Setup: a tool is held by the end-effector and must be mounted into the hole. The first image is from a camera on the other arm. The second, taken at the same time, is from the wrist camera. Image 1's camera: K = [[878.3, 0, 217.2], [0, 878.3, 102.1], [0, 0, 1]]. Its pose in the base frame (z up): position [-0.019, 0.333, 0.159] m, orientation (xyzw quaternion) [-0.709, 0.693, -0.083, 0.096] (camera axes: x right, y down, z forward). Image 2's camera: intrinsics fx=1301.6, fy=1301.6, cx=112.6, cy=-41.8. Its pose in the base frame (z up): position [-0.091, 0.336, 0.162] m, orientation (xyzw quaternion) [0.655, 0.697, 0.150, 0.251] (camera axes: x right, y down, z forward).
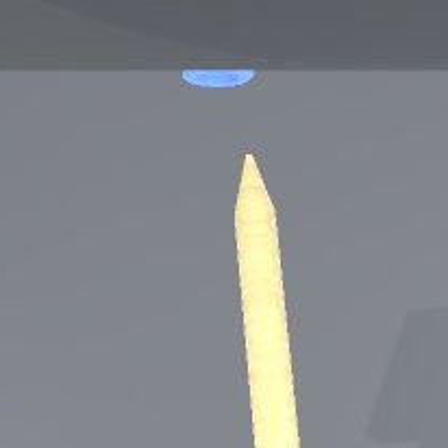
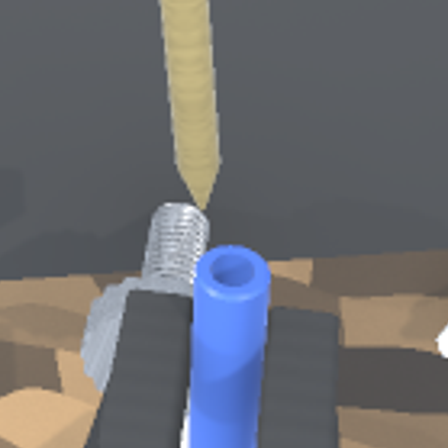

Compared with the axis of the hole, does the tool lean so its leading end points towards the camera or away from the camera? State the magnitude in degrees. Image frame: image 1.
4.4° away
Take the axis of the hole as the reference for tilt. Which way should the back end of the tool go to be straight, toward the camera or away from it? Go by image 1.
Away from the camera, by 4.4°.
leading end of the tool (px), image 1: (249, 154)
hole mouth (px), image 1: (217, 78)
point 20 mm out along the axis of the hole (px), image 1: (218, 267)
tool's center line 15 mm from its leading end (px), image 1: (263, 300)
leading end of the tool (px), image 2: (202, 207)
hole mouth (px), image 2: (232, 270)
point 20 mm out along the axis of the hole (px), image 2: (241, 114)
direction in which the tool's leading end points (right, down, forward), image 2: [0.10, 0.81, 0.58]
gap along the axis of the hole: 8.4 mm
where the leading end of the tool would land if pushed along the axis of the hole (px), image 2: (199, 270)
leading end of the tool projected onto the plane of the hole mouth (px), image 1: (248, 77)
